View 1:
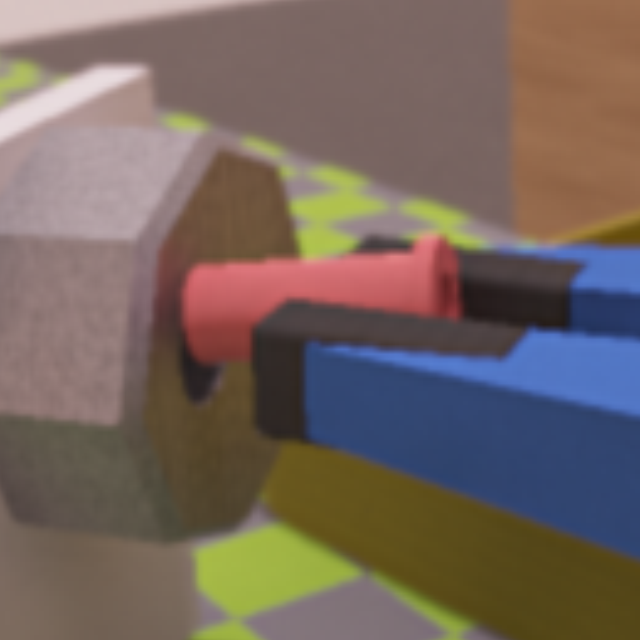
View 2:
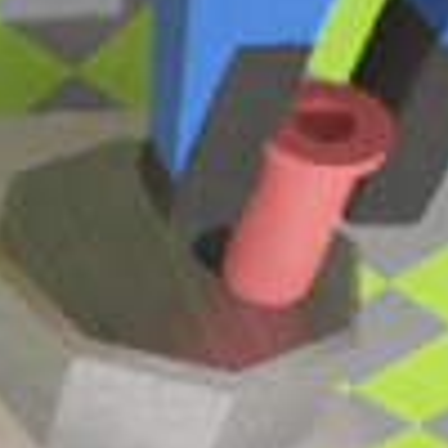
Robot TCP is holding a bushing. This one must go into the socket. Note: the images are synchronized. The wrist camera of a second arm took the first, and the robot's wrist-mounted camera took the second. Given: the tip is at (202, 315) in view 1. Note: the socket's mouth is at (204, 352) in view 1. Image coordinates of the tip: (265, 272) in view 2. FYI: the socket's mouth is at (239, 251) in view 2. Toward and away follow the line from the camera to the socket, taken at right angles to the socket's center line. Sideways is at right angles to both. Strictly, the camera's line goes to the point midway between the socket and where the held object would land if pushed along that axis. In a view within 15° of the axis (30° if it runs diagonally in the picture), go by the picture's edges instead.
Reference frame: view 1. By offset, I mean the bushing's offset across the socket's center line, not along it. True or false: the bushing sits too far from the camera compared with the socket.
False
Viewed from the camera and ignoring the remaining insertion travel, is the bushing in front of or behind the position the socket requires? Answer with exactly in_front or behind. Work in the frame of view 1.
in_front
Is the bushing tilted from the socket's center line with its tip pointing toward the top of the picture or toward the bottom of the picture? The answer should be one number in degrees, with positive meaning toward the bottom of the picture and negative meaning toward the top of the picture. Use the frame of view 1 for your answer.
7.5
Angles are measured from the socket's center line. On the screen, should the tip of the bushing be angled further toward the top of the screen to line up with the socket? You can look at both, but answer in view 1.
Yes
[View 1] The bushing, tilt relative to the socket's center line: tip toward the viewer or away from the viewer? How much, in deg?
toward, 3.2 degrees
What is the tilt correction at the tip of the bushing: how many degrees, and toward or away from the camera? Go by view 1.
3.2° away from the camera
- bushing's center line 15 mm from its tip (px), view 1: (343, 307)
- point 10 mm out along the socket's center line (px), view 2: (264, 190)
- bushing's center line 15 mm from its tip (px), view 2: (298, 188)
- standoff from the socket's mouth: 1 mm
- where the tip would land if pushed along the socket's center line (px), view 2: (263, 277)
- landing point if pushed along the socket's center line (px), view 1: (195, 314)
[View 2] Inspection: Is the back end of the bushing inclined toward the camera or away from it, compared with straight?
The back end is inclined 7.9° toward the camera.
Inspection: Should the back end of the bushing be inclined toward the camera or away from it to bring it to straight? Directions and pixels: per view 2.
The back end should be inclined 7.9° away from the camera.
